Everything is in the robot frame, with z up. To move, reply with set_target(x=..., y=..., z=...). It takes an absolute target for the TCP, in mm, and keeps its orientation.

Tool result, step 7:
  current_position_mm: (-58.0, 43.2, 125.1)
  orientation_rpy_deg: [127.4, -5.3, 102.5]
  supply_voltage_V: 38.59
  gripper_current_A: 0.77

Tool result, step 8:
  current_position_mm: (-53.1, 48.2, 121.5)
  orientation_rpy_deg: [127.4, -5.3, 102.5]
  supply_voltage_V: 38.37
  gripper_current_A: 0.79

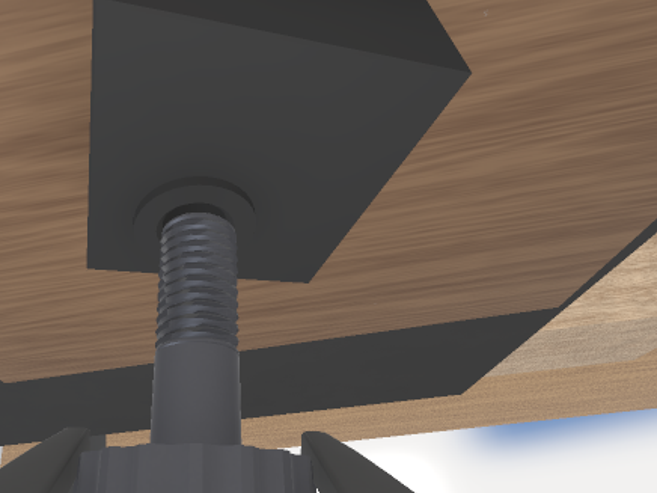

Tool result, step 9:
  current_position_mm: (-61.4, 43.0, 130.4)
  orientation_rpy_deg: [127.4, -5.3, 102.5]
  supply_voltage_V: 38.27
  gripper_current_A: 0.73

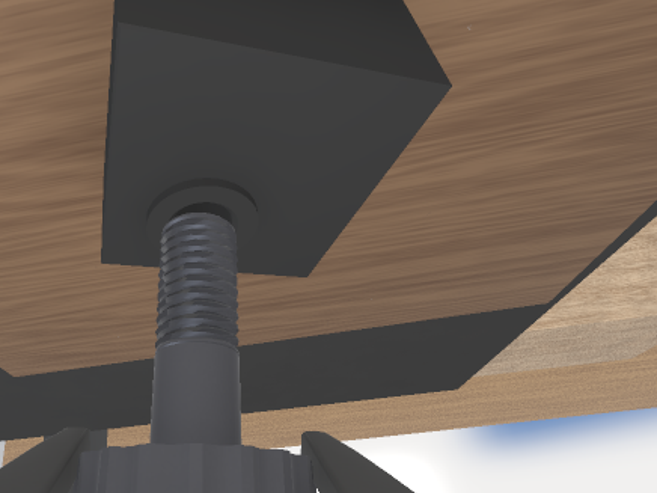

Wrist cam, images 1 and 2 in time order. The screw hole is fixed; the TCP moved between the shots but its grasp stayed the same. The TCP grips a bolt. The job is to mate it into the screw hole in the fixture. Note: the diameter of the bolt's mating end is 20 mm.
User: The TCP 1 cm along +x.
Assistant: set_target(x=-51.4, y=43.0, z=130.4)
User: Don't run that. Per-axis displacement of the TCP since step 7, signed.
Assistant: (-3.4, -0.2, 5.3)
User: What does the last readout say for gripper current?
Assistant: 0.73 A
